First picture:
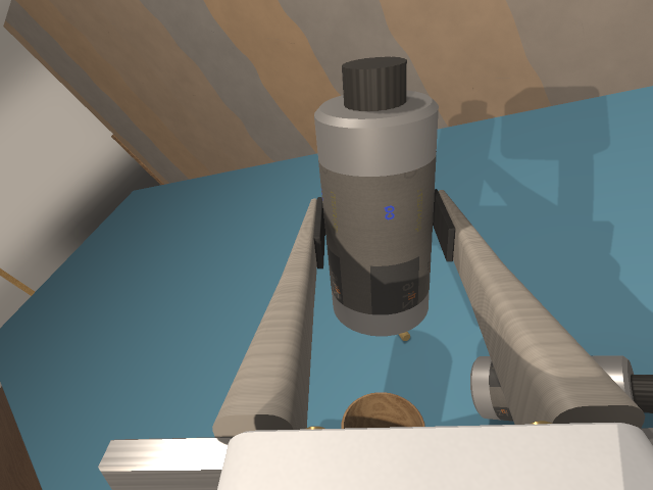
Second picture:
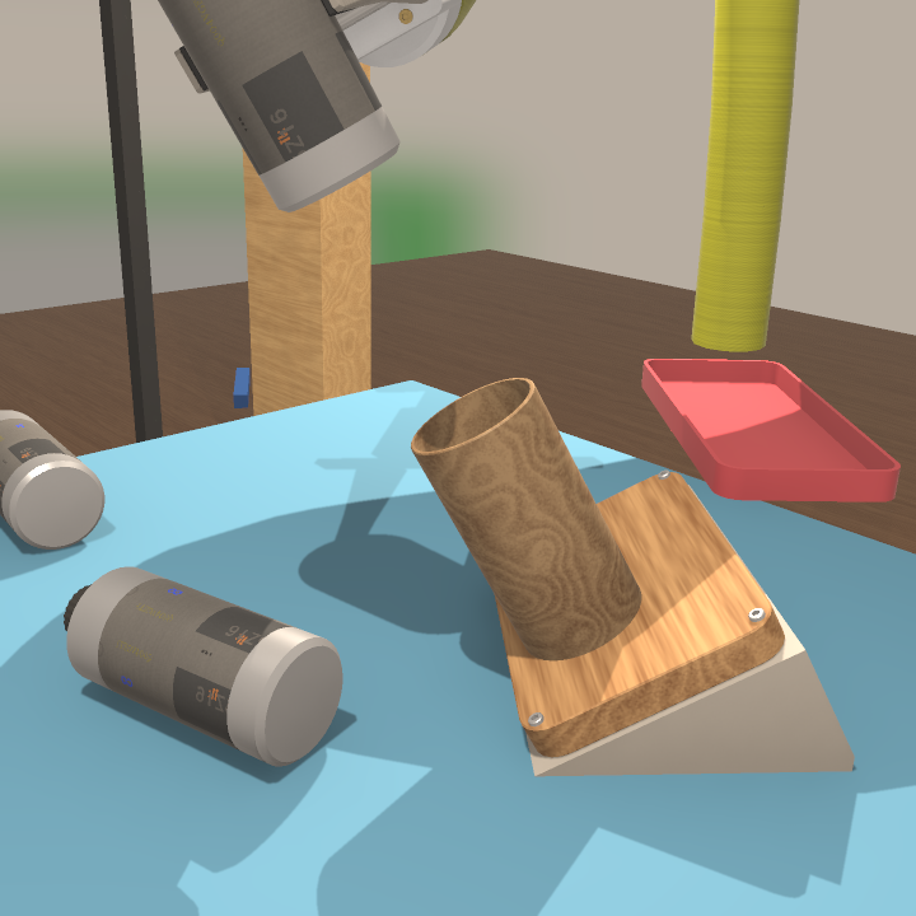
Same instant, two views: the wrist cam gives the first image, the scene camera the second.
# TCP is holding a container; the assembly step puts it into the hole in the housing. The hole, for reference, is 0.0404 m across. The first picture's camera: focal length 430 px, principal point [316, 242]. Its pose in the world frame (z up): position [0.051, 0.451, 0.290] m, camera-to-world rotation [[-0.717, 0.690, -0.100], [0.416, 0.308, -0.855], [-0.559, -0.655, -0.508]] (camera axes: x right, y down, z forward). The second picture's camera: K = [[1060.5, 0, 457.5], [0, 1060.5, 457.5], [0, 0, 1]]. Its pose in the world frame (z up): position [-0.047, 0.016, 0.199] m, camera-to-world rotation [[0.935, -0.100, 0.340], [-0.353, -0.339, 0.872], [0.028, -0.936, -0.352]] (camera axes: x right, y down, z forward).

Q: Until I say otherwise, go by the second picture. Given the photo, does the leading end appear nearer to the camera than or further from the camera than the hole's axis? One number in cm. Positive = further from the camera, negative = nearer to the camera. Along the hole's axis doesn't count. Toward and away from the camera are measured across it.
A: -0.03
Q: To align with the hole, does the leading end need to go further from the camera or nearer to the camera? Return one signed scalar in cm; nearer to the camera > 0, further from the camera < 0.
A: -0.03
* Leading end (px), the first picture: [380, 306]
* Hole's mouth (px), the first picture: [382, 426]
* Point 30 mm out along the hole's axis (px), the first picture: [381, 386]
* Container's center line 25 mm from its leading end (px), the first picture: [378, 256]
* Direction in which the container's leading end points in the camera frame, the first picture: [0.10, 0.85, 0.52]
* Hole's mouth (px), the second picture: [471, 414]
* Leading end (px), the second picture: [342, 181]
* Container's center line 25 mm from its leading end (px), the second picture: [297, 98]
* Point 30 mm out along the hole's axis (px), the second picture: [425, 330]
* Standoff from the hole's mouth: 7.94 cm
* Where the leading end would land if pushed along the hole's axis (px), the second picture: [470, 415]
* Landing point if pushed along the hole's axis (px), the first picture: [383, 425]
